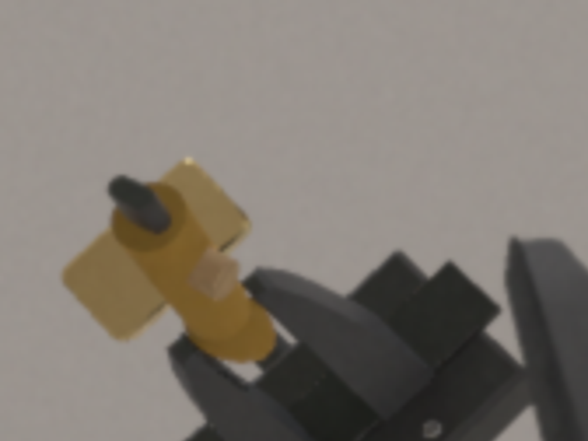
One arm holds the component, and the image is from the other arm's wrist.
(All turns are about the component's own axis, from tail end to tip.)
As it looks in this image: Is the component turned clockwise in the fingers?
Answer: no

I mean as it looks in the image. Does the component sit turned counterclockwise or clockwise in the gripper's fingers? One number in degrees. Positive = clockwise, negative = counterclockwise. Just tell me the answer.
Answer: -19.9

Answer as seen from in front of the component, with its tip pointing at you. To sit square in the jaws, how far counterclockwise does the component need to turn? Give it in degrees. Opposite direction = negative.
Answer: -19.9
